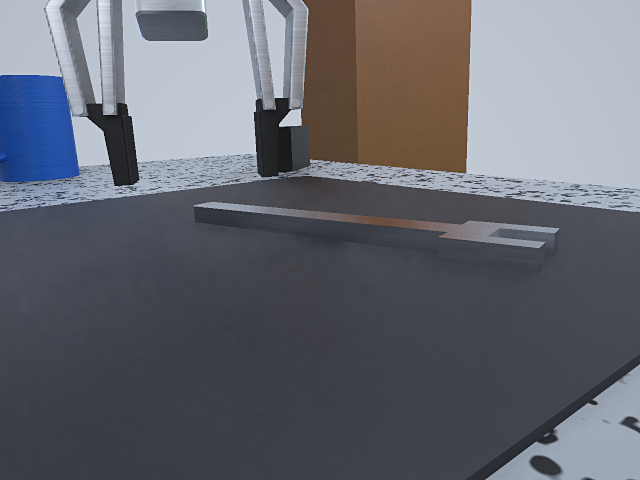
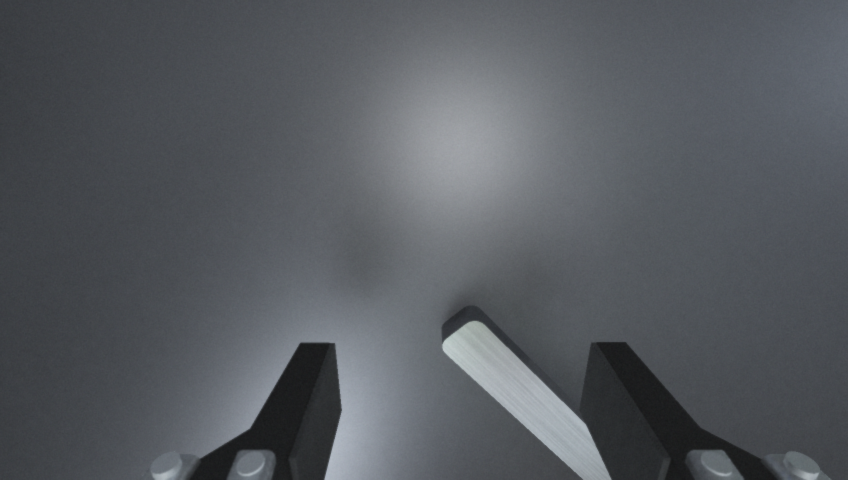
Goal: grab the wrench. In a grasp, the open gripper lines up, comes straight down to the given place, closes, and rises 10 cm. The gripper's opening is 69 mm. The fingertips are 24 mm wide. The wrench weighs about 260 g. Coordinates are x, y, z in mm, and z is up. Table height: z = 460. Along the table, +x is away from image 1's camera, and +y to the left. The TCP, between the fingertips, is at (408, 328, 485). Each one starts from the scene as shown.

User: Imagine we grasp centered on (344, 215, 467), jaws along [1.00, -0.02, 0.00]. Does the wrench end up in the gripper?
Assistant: No

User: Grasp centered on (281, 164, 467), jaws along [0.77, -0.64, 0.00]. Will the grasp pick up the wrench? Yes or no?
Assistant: No

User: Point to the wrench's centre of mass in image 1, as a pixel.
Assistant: (351, 228)
